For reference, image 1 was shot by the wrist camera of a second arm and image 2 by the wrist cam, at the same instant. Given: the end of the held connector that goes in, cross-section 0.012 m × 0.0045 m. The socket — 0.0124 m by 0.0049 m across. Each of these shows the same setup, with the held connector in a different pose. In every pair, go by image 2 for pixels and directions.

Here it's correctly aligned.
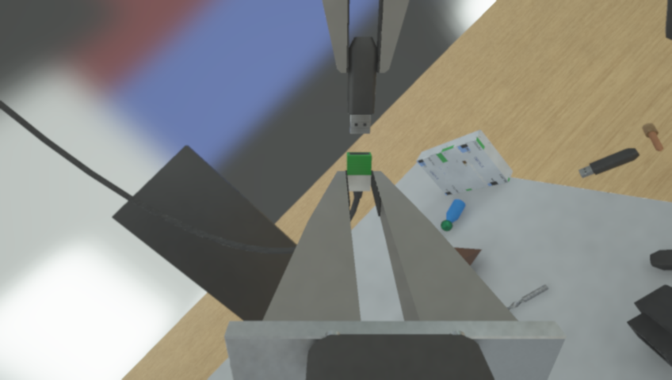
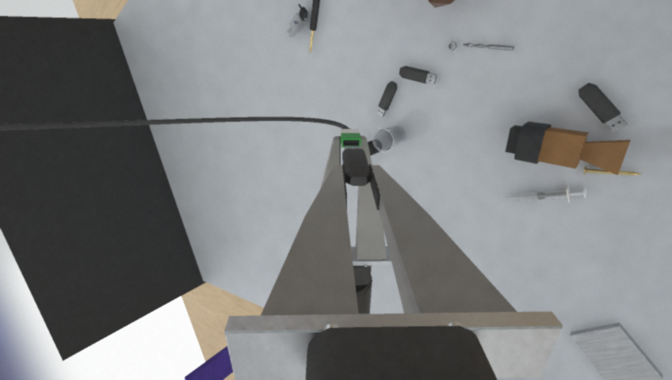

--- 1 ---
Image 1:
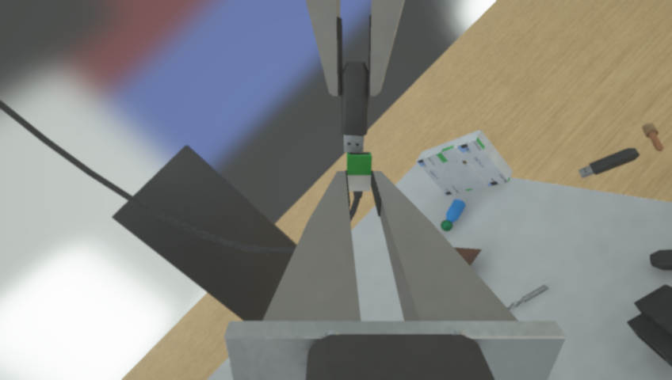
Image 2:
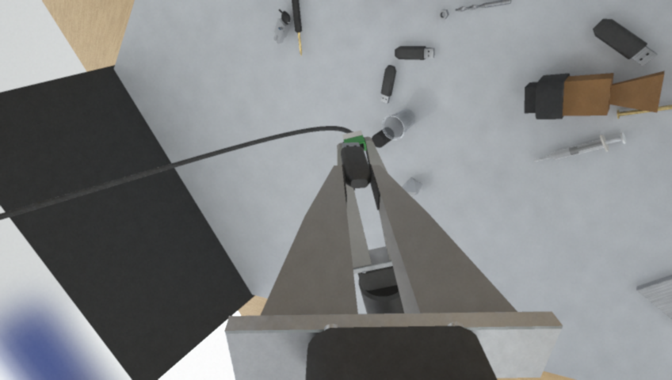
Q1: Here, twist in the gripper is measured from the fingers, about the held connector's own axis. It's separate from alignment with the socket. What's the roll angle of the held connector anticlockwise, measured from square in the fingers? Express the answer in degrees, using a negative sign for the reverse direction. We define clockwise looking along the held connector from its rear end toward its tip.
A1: -0.1
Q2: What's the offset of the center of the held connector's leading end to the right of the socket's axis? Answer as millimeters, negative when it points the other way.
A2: -3.2
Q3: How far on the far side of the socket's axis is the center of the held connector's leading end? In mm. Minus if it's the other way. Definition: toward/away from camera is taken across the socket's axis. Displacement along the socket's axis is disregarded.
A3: -3.3

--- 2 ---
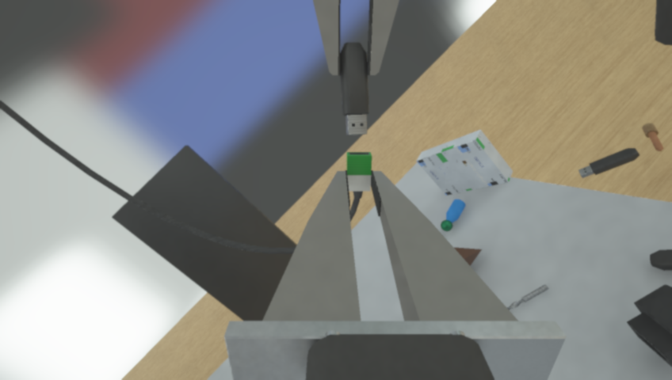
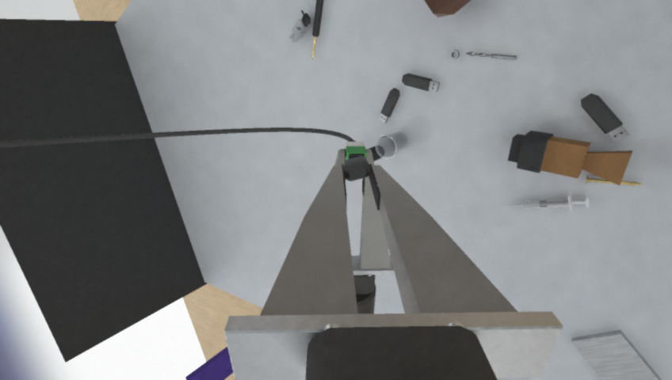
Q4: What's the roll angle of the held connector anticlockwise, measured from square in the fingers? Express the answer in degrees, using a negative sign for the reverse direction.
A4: +14.4
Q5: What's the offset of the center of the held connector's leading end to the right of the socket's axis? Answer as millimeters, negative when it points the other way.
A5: -1.7
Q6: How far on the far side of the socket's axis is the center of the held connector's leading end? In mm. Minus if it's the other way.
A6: -0.7
